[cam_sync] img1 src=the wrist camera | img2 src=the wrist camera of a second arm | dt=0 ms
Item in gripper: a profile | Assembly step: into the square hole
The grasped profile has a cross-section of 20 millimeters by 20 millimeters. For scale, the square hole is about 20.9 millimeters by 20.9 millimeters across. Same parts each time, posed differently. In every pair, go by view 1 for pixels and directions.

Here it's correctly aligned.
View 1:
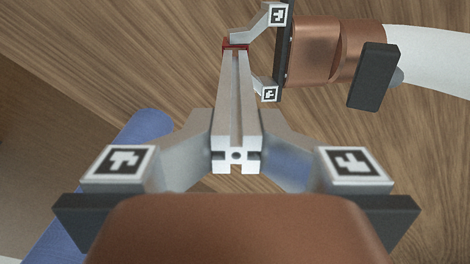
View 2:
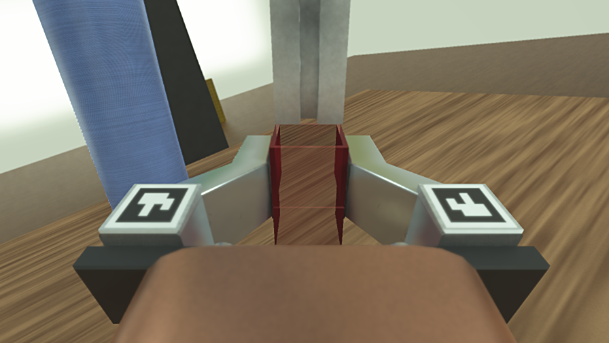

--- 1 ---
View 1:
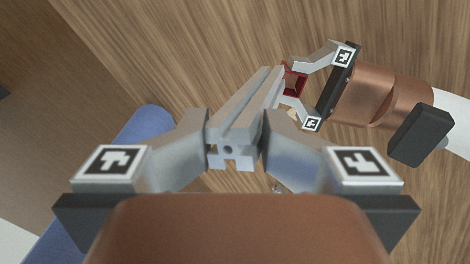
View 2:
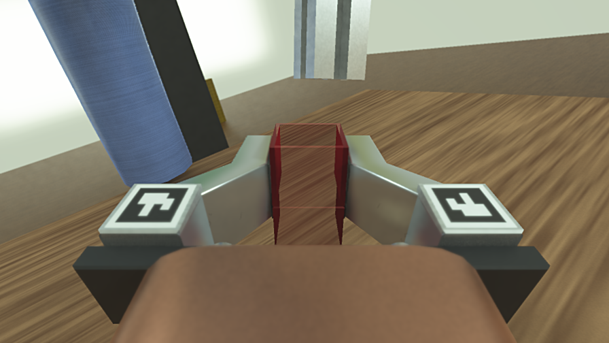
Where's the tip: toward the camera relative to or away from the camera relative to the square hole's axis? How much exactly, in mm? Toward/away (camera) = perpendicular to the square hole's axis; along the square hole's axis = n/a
16.7 mm toward
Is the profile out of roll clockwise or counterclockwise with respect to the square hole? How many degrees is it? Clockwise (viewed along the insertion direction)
22 degrees counterclockwise
